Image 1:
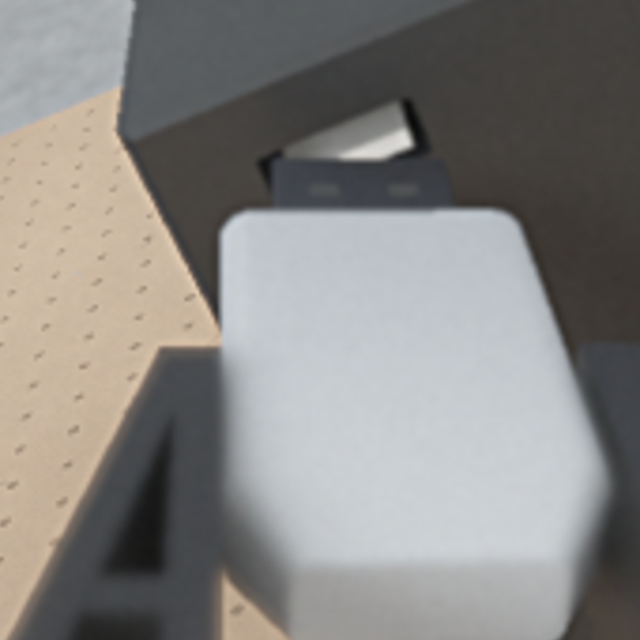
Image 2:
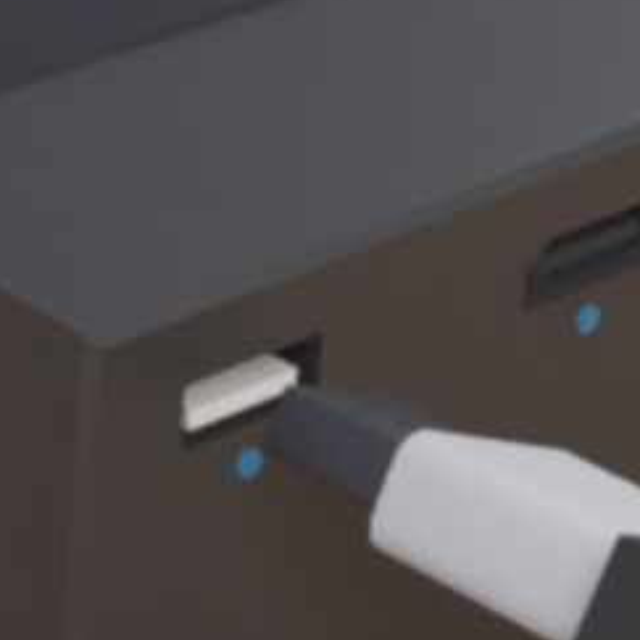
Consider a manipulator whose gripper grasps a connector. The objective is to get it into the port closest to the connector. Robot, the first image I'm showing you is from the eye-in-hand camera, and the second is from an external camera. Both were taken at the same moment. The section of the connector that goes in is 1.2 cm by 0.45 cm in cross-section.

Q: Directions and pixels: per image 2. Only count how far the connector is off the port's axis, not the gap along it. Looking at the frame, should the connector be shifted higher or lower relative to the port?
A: Lower

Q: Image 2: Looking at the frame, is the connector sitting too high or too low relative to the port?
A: Too high

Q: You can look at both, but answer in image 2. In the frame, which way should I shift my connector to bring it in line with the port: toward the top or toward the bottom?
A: bottom

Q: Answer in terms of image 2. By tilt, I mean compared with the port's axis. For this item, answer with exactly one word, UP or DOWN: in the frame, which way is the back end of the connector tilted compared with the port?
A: UP

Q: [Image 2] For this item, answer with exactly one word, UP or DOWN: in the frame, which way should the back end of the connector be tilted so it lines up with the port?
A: DOWN

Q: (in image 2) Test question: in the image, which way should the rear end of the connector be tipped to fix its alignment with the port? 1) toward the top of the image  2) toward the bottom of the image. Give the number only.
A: 2

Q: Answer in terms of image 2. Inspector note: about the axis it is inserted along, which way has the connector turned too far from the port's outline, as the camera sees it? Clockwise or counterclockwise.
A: clockwise

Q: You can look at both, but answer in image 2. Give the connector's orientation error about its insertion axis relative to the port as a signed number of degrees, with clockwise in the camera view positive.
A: 24°

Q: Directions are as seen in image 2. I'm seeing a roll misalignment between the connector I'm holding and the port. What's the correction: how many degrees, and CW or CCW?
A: 24° CCW
